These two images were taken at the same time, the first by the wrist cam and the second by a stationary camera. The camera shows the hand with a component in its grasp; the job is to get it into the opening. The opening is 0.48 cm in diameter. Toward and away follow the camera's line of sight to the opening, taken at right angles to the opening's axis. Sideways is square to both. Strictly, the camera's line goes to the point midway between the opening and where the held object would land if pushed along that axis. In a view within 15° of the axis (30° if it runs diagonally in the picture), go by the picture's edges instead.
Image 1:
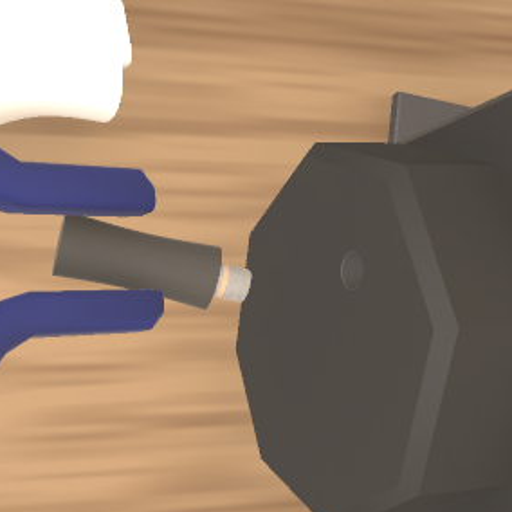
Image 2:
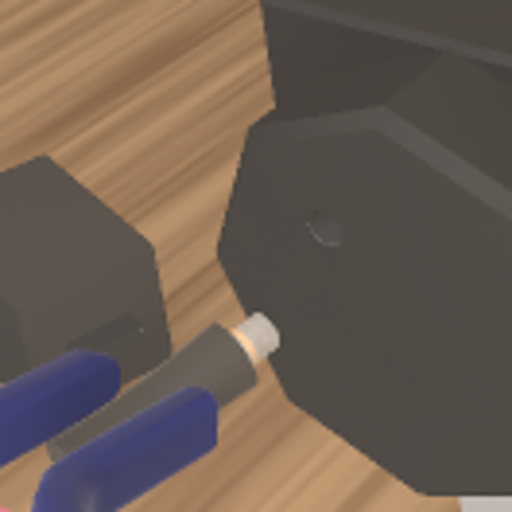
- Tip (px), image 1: (245,286)
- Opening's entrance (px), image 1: (352,270)
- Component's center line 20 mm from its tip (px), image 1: (95,251)
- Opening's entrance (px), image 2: (325,227)
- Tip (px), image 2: (267,329)
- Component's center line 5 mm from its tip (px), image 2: (230,357)
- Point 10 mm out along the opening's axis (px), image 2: (269,276)
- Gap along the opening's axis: 12.6 mm
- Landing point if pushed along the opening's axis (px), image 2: (337,264)
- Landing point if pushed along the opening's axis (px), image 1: (332,283)
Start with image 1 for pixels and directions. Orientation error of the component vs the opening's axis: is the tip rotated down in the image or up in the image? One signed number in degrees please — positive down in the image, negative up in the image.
15
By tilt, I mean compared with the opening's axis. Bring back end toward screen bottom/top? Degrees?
Toward screen bottom, 15°
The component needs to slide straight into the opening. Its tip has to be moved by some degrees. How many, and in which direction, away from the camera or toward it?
10 degrees, away from the camera.
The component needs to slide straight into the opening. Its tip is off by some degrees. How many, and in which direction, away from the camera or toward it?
10 degrees, toward the camera.
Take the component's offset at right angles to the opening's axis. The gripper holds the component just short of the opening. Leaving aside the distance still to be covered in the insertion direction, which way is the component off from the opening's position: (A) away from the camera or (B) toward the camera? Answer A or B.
A
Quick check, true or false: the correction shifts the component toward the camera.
True
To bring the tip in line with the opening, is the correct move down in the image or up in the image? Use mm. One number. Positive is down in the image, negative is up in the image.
-1.5
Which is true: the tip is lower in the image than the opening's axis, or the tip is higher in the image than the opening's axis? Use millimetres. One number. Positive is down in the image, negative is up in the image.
1.5
